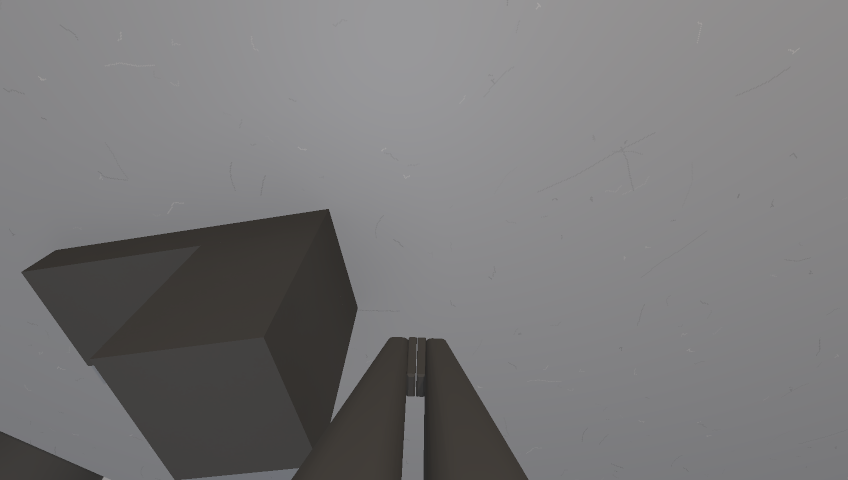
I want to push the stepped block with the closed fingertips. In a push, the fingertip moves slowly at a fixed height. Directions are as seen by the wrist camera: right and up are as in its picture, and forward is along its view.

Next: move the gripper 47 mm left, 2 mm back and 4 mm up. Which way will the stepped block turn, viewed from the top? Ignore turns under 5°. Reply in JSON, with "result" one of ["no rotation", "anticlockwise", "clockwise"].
{"result": "anticlockwise"}

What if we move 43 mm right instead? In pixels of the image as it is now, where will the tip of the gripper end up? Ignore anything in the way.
(573, 347)

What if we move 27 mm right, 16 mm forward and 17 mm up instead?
(506, 280)
